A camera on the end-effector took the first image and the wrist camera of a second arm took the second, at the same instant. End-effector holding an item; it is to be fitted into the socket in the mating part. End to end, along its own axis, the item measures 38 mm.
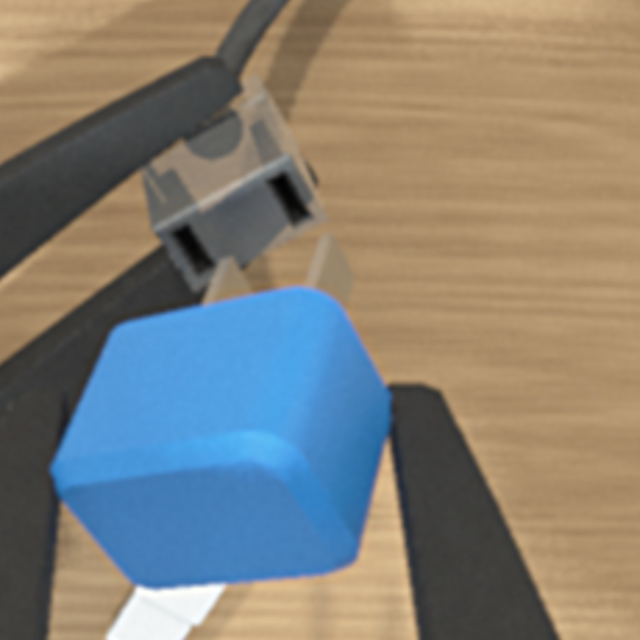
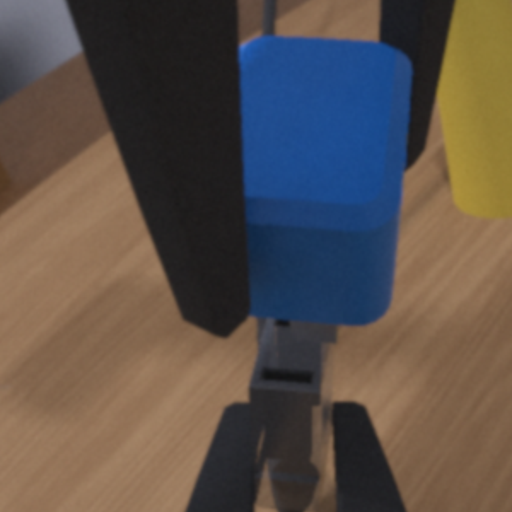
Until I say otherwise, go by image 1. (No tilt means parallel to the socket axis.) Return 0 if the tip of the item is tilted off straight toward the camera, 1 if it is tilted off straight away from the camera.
0
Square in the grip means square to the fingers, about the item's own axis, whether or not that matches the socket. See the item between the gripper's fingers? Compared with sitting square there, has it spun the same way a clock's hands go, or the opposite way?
It has spun the opposite way to a clock's hands, by 27°.
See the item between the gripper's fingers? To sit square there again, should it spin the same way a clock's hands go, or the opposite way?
It should spin the same way as a clock's hands, by 27°.
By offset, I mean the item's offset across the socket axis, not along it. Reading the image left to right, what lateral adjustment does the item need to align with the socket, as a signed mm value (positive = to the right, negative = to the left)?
-3.7 mm
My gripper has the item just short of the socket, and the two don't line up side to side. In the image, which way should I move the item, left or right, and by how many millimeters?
Left, 3.7 mm
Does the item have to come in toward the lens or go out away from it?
in
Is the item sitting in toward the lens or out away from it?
out
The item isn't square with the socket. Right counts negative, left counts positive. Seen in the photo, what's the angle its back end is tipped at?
25°
